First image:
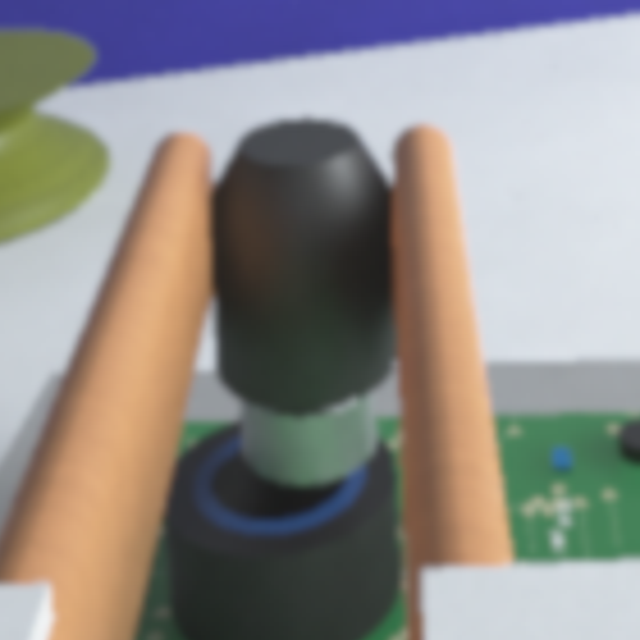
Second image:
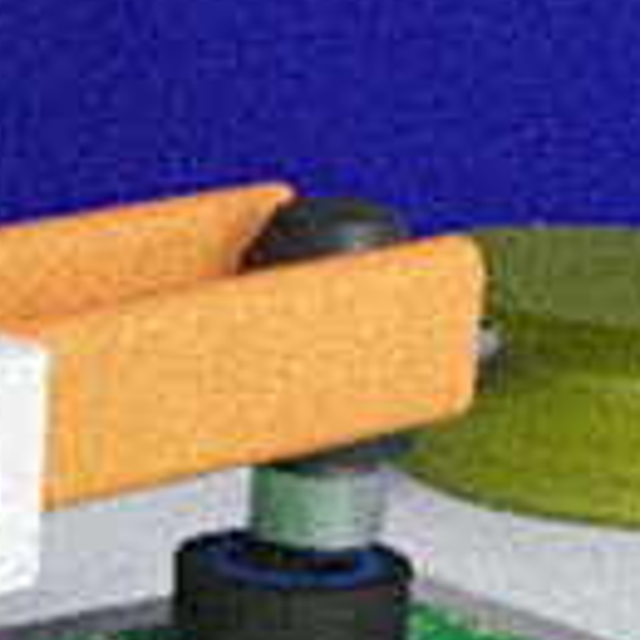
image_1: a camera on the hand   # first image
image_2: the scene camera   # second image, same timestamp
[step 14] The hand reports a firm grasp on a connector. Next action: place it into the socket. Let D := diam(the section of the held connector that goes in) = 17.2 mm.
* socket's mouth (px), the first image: (279, 476)
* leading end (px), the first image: (310, 458)
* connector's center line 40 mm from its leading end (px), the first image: (299, 165)
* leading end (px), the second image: (314, 546)
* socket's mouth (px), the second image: (293, 558)
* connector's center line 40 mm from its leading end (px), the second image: (336, 235)
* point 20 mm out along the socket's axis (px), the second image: (303, 405)
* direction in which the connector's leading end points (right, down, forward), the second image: [-0.08, 0.94, 0.32]
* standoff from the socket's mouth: 3 mm
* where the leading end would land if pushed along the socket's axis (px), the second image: (312, 567)
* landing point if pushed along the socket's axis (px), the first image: (311, 478)
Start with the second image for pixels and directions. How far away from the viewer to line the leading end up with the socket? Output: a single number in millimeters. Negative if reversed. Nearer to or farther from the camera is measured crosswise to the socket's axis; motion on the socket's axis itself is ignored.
3
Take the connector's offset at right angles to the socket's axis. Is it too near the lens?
Yes
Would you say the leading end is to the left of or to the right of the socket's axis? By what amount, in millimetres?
right, 2 mm
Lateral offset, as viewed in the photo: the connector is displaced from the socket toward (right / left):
Right
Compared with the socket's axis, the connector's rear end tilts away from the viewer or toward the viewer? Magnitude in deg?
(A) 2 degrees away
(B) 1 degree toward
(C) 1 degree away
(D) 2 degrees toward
D
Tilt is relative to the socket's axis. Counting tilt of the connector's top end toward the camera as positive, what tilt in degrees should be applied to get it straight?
-2°
